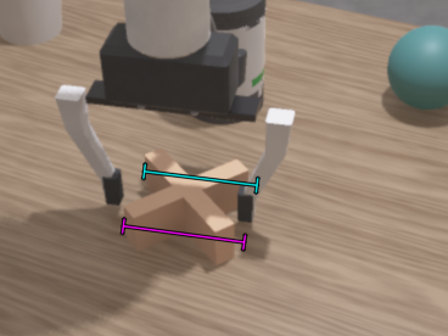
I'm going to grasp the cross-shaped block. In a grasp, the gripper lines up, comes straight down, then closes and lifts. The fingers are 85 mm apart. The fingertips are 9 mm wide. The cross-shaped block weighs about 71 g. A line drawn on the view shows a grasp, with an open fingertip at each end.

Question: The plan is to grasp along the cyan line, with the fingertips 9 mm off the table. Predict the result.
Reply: It slips out as the fingers close.
